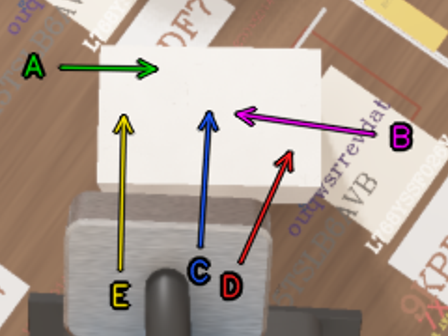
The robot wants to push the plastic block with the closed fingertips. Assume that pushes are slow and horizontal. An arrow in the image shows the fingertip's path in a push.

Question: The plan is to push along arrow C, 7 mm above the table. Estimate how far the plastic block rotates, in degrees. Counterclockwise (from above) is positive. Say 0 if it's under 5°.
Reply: 0

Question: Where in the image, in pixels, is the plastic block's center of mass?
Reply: (208, 128)

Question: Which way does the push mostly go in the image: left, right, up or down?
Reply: up
